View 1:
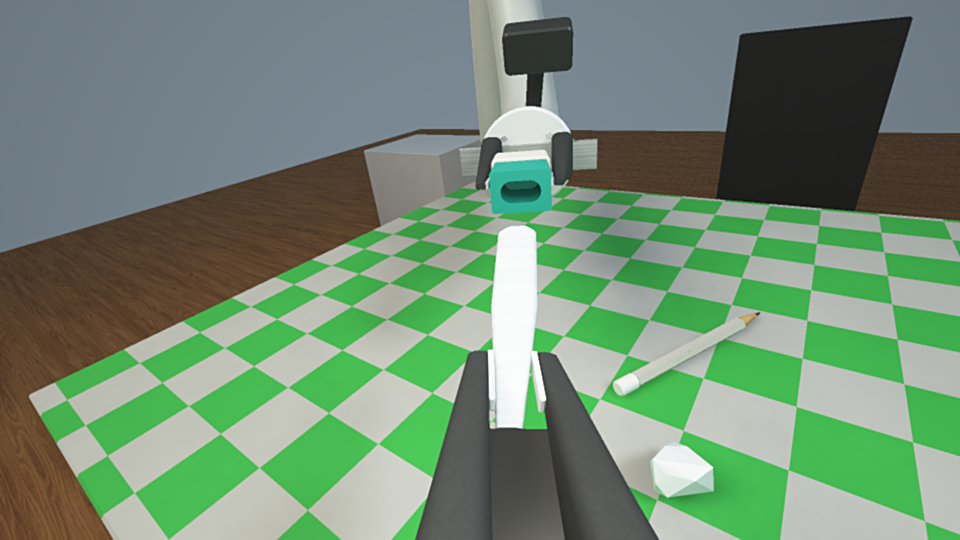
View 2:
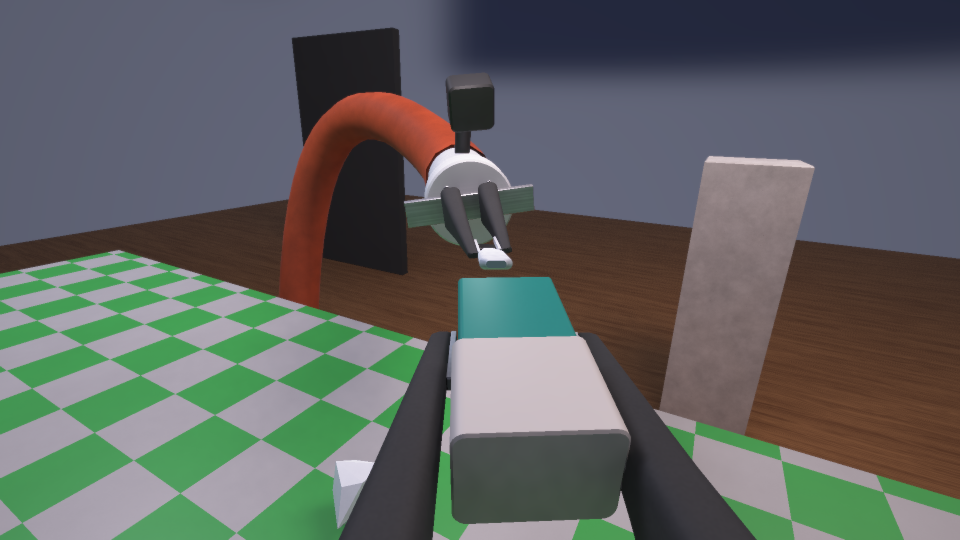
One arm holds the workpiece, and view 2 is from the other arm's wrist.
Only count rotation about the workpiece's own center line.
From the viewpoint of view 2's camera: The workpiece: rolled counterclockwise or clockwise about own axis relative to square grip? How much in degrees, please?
9° clockwise
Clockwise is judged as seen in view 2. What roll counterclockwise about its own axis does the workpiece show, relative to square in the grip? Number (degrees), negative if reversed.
-9
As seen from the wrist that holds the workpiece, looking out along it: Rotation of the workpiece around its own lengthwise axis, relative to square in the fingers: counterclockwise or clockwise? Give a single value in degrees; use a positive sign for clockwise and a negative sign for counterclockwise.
-9
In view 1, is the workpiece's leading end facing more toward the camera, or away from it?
Away
